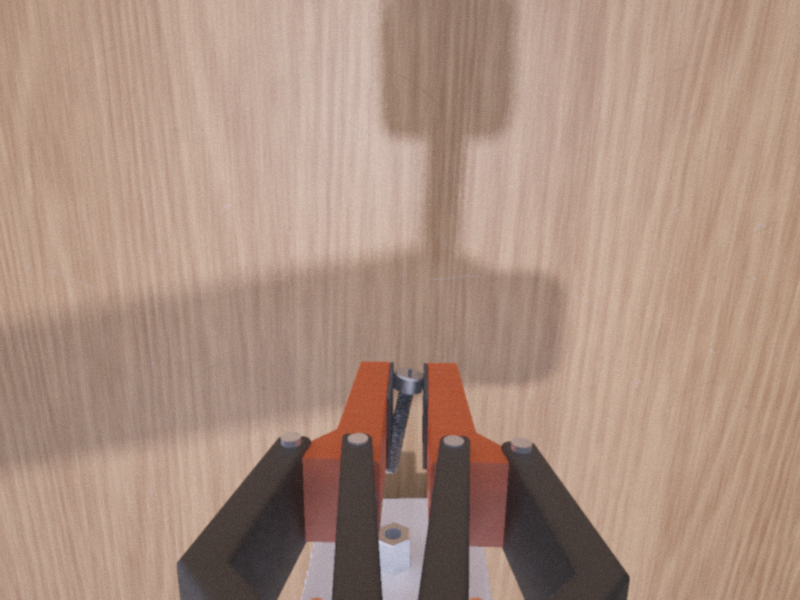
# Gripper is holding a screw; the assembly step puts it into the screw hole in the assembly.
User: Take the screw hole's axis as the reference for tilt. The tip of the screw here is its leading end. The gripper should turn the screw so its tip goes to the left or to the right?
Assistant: So the tip goes to the right.
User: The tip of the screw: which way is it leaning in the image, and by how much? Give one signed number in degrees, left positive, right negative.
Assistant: 12.5°
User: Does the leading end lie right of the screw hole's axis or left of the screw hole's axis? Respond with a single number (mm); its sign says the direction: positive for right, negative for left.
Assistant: 0
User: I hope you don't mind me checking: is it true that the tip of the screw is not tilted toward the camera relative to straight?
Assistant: No
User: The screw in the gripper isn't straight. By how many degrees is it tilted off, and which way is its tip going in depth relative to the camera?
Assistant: 2.2°, tip toward the camera
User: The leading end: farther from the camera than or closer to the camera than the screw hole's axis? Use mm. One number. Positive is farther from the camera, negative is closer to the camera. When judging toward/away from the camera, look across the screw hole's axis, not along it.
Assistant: -3
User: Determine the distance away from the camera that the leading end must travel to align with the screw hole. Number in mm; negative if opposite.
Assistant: 3
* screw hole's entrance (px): x=393, y=533
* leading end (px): x=389, y=469
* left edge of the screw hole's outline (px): x=384, y=534
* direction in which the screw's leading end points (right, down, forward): [-0.19, 0.94, 0.27]
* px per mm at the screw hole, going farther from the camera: 2.0
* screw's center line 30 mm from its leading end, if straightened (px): x=386, y=384
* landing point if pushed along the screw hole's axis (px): x=392, y=540
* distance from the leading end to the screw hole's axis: 3 mm
